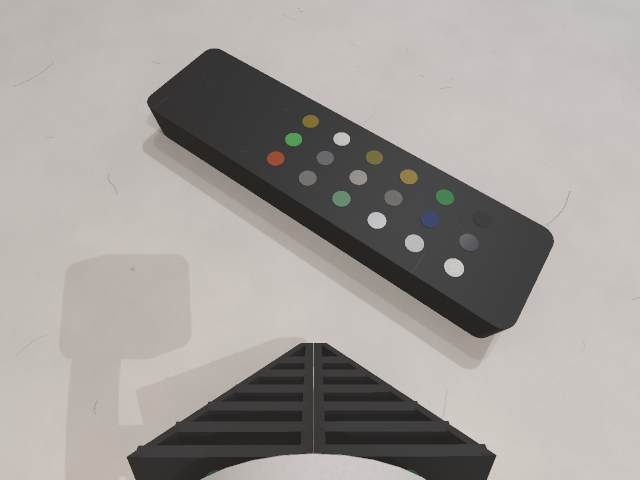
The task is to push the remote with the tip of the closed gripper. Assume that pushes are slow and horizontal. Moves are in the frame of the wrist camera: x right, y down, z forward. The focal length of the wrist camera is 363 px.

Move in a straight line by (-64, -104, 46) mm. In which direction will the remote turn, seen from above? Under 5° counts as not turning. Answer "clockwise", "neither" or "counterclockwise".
clockwise

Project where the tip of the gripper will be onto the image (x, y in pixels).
(173, 96)

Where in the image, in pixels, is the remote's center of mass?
(332, 176)

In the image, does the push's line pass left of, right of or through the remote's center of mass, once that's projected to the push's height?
Left of it
